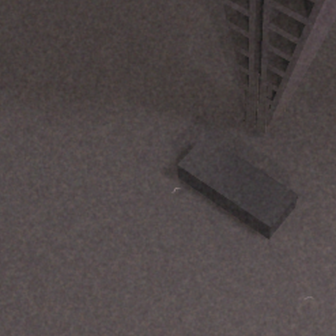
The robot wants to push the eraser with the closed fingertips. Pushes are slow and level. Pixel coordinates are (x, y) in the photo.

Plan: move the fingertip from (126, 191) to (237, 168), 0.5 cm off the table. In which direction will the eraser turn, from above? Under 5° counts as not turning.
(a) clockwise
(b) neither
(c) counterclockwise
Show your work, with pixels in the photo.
In the photo, it goes mostly right.
The center of mass is at (236, 186).
The push's line passes above the center of mass.
Pushing right, above the center of mass, turns it clockwise.
Answer: a
